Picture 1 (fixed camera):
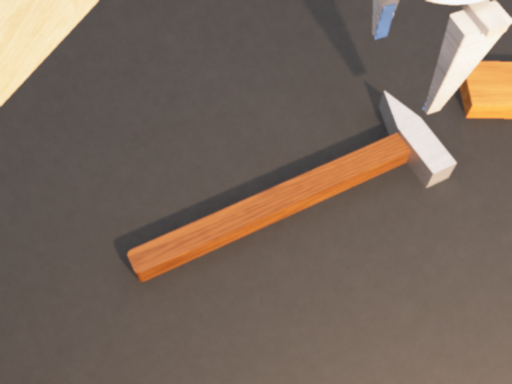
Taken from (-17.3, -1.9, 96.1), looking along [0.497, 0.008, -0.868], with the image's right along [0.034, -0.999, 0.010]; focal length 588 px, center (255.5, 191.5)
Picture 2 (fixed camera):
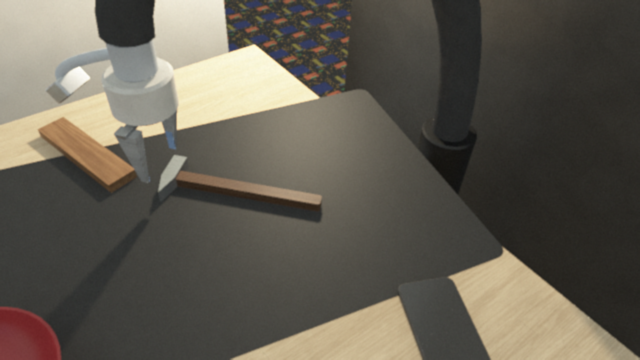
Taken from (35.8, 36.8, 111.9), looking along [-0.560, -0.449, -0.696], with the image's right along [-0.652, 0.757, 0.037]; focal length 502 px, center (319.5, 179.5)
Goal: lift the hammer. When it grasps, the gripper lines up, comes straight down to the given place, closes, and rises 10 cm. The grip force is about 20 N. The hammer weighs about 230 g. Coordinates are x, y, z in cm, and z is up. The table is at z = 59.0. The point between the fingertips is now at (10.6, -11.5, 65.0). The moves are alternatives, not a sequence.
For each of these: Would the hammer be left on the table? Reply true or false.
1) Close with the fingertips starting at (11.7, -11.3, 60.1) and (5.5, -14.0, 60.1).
true
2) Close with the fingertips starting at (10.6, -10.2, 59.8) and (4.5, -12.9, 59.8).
false
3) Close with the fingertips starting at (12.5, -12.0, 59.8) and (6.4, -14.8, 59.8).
true
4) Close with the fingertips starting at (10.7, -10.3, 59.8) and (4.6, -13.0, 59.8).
false
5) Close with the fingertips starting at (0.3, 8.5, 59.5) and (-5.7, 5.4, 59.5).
true
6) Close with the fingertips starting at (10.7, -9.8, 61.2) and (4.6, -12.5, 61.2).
true
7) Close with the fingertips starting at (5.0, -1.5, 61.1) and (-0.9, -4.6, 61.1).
true
